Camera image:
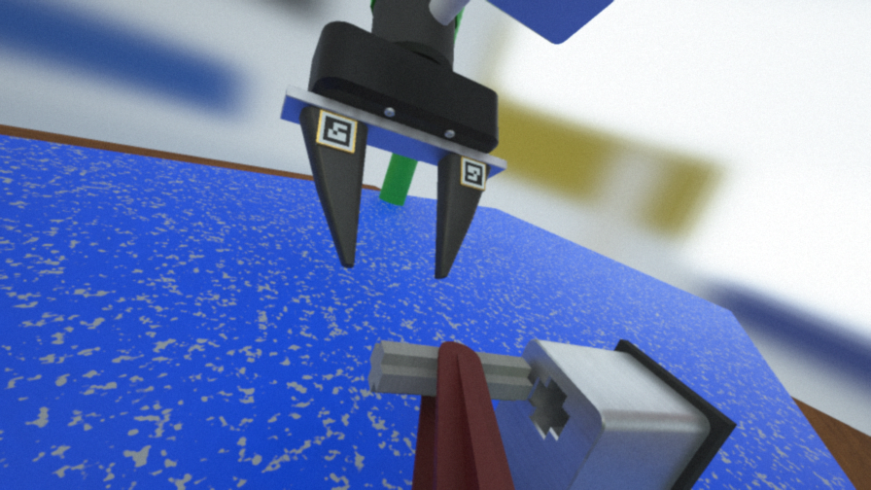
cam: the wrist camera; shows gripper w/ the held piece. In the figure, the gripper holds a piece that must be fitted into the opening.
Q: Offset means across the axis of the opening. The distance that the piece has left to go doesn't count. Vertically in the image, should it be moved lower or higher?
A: Lower
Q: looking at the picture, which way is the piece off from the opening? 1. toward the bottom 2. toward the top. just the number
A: 2
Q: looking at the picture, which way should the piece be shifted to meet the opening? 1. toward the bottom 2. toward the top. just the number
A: 1
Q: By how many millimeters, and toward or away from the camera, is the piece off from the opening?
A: 11.9 mm away from the camera.
